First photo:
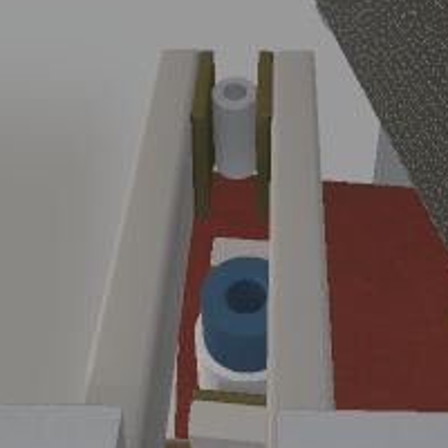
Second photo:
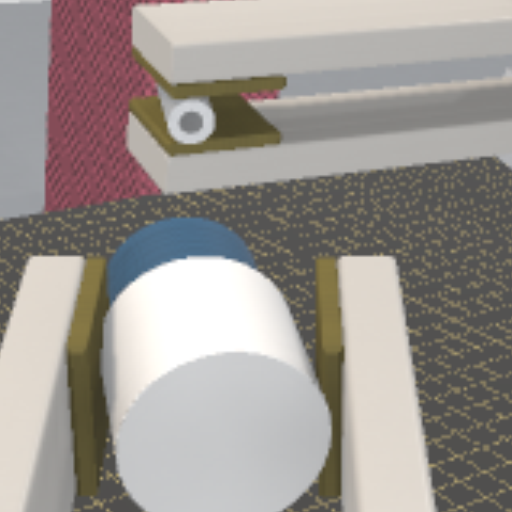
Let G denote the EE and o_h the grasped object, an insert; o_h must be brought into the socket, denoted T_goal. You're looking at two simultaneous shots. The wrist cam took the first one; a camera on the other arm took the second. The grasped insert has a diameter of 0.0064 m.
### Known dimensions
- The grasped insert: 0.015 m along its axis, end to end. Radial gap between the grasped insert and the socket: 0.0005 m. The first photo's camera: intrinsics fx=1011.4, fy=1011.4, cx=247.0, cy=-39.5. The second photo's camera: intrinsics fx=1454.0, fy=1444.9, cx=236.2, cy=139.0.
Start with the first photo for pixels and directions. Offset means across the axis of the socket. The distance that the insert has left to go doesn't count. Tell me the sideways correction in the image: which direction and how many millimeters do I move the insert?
Right, 1 mm
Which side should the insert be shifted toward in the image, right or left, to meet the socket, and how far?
Right, 1 mm
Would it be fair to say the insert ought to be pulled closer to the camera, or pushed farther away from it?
pushed
